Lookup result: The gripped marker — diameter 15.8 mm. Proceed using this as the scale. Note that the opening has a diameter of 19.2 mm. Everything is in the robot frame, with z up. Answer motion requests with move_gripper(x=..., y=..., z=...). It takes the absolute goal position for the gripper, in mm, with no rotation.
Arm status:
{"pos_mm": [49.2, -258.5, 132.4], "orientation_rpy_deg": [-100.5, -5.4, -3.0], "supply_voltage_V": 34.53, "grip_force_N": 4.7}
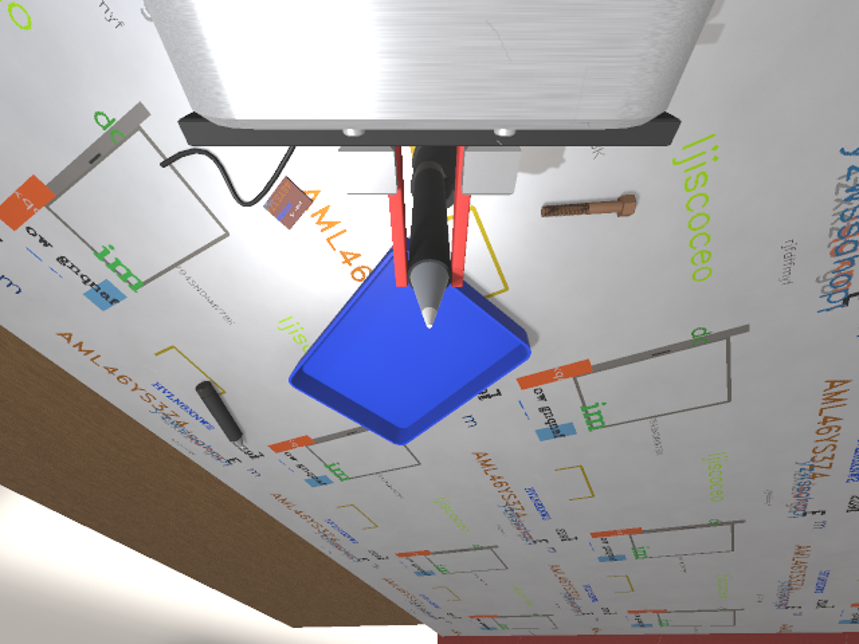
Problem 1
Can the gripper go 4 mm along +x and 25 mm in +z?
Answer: move_gripper(x=53.2, y=-258.5, z=157.4)
